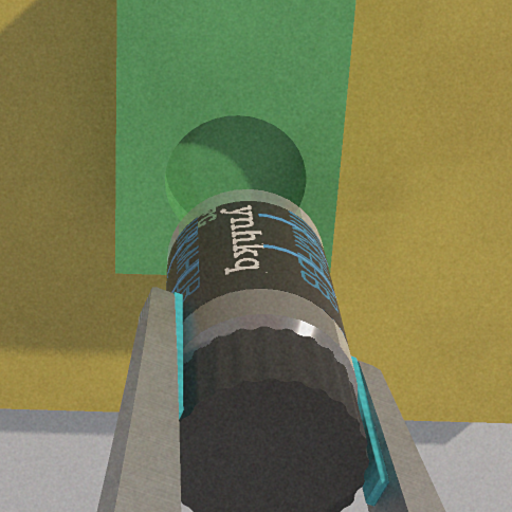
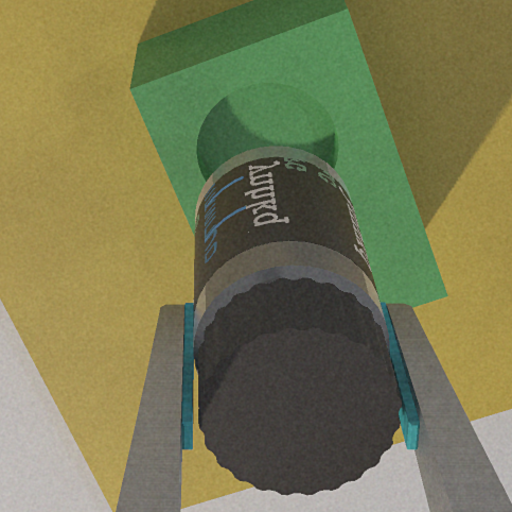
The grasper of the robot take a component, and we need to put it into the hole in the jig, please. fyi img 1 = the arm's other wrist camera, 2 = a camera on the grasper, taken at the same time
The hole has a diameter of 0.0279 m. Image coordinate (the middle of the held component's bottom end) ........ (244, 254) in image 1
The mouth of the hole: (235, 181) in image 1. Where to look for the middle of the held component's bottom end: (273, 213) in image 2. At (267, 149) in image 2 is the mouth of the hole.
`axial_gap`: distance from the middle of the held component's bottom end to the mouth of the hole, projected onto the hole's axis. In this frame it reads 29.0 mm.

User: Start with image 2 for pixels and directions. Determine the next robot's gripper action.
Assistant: Move the component 1 mm to the far side. Then slide it straight in.
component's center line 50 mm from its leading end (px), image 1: (264, 433)
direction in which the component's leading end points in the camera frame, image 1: [0.02, -0.40, 0.92]
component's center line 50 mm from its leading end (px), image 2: (295, 386)
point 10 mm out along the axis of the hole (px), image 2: (270, 170)
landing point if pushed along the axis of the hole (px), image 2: (264, 146)
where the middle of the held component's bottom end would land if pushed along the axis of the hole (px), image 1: (236, 185)
